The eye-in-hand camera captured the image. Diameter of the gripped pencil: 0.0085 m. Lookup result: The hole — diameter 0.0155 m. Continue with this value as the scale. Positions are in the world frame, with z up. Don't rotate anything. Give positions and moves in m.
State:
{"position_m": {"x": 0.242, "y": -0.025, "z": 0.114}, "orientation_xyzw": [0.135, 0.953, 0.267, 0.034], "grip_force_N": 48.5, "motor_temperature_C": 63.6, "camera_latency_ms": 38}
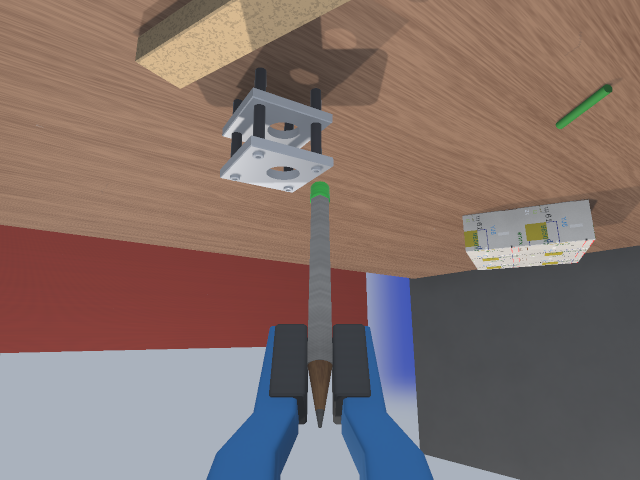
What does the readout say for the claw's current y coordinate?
-0.025
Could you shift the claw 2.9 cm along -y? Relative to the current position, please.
{"x": 0.000, "y": -0.029, "z": 0.000}
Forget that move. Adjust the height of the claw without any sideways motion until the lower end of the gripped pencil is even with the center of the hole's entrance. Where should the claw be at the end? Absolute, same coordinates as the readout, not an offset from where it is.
{"x": 0.242, "y": -0.025, "z": 0.105}
